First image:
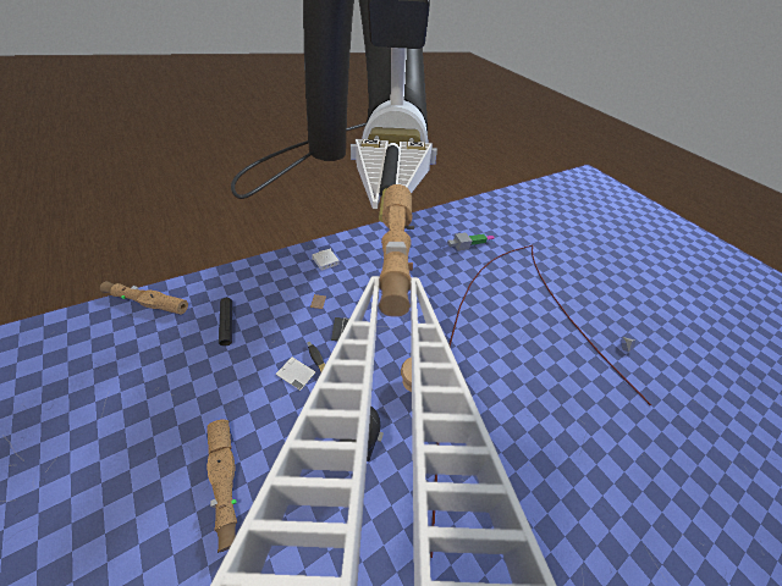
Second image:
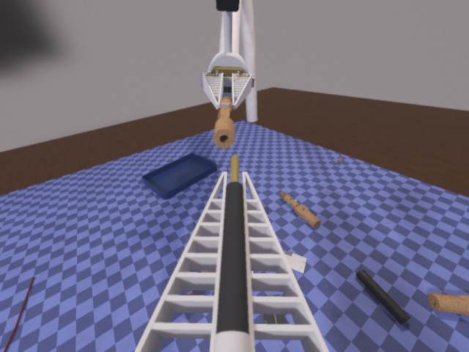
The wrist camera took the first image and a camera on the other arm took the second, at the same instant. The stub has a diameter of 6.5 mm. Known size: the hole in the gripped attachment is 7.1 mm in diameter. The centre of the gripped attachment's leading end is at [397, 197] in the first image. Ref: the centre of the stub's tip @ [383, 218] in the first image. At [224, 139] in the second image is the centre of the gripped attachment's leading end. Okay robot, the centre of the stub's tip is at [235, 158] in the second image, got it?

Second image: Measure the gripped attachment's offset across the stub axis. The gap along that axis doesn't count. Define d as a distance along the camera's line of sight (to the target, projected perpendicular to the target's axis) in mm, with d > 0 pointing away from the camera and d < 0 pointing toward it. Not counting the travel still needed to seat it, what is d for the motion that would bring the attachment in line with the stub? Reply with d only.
16.2
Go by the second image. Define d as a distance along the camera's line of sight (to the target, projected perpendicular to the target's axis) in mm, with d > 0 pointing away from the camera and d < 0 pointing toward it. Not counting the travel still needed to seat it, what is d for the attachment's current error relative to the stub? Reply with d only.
-16.2
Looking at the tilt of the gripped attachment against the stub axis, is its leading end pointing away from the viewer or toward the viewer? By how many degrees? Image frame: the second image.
0°
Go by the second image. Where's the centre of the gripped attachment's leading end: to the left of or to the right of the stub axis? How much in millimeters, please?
9.5 mm left
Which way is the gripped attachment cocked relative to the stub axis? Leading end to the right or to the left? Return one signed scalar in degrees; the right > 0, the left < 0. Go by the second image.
1
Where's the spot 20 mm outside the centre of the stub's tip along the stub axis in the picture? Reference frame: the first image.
[381, 235]
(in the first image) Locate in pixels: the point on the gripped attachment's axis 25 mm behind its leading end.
[397, 218]
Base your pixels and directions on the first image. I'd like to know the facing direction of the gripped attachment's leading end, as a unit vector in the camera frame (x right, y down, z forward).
[0.03, -0.70, 0.71]
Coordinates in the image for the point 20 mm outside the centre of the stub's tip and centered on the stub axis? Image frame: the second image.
[235, 146]
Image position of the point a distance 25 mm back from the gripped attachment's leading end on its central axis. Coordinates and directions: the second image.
[224, 126]
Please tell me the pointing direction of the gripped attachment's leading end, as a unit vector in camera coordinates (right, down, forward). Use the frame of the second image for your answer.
[0.02, 0.61, -0.79]
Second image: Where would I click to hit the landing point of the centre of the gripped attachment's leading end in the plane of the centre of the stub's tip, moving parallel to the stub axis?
[224, 140]
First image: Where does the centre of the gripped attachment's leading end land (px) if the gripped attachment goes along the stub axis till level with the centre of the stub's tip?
[397, 195]
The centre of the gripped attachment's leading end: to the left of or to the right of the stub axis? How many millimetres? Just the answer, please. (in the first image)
7.5 mm right
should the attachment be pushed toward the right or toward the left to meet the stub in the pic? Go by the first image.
toward the left
